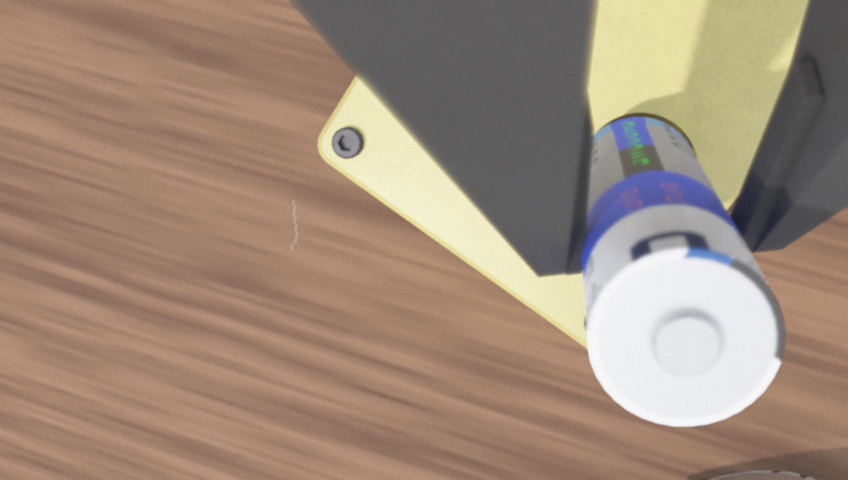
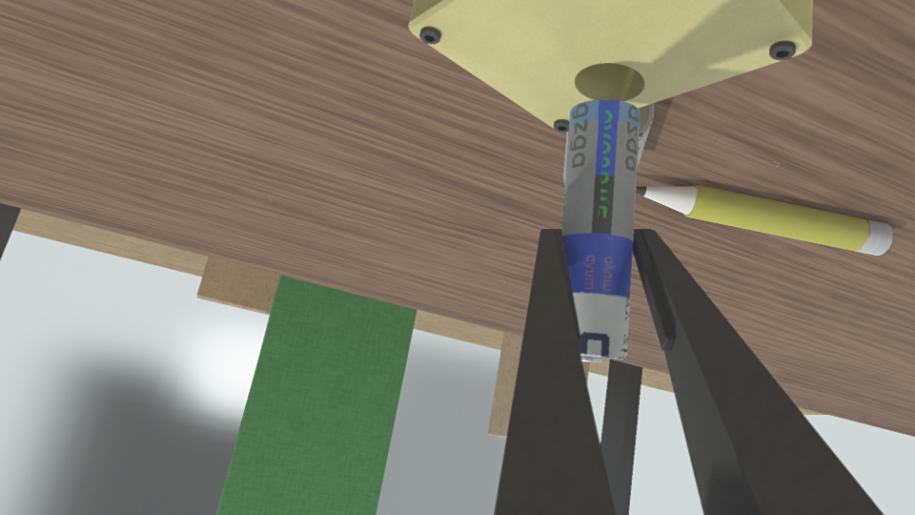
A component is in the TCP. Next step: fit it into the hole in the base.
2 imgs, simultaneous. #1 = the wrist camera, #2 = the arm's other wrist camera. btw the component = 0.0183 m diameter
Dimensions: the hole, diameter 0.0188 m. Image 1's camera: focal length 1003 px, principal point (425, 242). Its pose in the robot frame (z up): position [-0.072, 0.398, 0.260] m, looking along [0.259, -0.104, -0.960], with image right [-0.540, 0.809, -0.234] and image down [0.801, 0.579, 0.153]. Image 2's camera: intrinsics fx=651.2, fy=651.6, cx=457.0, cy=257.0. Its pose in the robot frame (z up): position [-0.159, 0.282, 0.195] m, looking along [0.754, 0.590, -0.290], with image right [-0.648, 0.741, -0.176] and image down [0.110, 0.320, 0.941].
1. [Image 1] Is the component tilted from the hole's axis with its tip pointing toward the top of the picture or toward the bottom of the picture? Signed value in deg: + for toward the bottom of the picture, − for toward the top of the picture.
-9
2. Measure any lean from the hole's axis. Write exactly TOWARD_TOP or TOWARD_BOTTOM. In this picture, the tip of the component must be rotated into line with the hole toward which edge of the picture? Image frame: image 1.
TOWARD_BOTTOM
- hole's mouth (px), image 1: (638, 170)
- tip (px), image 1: (635, 174)
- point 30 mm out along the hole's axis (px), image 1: (632, 188)
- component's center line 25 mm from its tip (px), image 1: (649, 220)
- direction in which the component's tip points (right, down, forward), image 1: [0.13, -0.31, 0.94]
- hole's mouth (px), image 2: (609, 83)
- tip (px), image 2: (604, 111)
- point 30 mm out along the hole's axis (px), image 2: (596, 184)
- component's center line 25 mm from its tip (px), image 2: (599, 202)
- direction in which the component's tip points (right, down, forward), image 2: [0.09, -0.99, 0.13]
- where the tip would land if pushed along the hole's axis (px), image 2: (608, 83)
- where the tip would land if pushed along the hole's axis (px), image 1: (637, 169)
